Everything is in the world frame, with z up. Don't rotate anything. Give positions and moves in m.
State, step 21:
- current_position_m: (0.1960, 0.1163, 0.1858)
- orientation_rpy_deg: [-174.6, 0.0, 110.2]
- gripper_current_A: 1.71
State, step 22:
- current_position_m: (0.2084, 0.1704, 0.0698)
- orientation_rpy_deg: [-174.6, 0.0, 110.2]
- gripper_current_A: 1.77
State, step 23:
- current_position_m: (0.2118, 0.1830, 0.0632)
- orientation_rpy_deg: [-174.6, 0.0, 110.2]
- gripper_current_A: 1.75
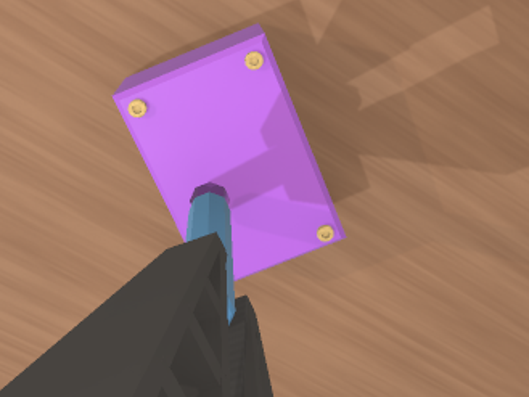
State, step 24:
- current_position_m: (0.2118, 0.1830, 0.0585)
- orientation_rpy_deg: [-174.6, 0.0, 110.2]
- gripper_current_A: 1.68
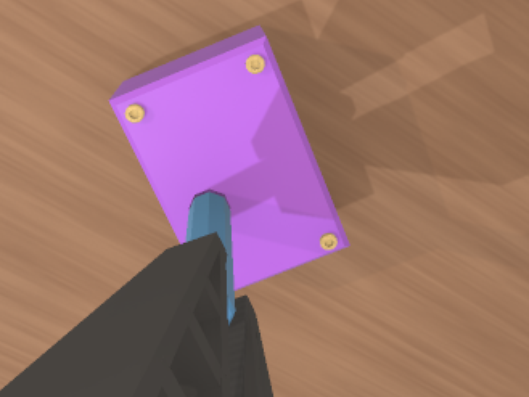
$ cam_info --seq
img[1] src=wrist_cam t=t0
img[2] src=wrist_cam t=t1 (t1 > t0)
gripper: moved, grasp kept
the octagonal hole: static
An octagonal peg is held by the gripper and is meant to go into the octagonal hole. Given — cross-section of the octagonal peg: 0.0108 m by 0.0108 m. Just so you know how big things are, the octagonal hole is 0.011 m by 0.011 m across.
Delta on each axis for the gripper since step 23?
(0.0000, 0.0000, -0.0047)
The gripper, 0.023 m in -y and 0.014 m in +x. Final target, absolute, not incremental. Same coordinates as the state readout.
(0.2258, 0.1600, 0.0585)
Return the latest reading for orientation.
[-174.6, 0.0, 110.2]
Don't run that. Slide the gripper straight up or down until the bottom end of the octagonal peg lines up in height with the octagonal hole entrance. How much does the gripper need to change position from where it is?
(0.0000, 0.0000, -0.0010)
